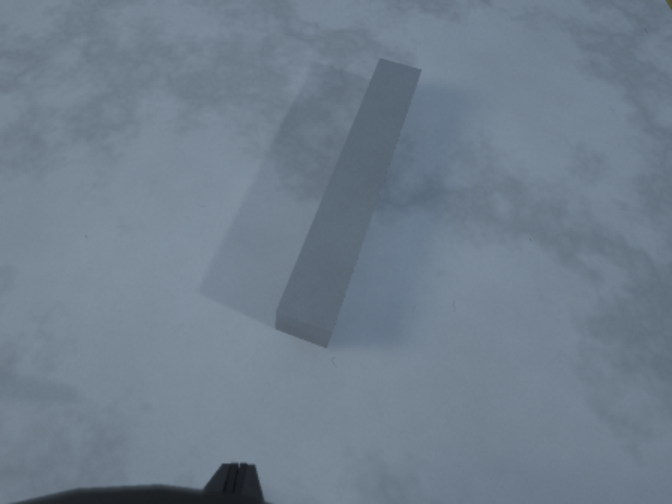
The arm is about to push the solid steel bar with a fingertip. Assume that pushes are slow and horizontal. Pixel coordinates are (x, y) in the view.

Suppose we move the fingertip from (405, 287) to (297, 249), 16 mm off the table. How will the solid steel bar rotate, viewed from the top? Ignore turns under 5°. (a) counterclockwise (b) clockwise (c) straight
b
